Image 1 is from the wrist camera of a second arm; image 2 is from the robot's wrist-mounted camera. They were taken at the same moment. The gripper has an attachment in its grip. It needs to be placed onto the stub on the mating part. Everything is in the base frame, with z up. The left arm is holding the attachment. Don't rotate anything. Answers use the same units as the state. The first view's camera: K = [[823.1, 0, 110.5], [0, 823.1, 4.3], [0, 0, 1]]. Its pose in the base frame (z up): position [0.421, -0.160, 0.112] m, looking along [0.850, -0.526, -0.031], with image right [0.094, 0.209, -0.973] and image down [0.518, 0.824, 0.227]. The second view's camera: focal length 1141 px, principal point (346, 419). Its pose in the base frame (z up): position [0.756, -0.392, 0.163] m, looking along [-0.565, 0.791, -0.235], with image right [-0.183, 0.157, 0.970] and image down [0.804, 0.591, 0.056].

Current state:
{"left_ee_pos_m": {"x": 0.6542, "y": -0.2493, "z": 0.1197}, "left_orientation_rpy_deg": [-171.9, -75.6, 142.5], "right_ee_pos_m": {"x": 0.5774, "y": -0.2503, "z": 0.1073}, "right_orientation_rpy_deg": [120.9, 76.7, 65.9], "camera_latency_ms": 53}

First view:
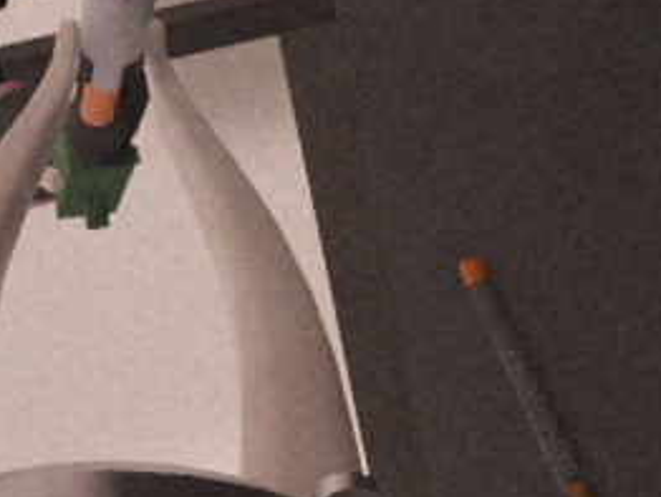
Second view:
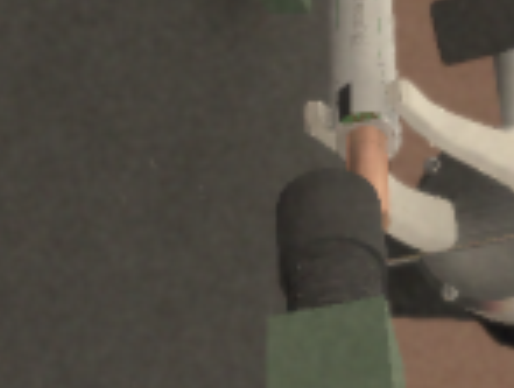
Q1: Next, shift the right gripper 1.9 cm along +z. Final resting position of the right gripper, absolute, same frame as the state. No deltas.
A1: {"x": 0.5774, "y": -0.2503, "z": 0.1263}
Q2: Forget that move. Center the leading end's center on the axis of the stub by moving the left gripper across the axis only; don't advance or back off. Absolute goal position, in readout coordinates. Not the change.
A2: {"x": 0.6529, "y": -0.2416, "z": 0.1259}
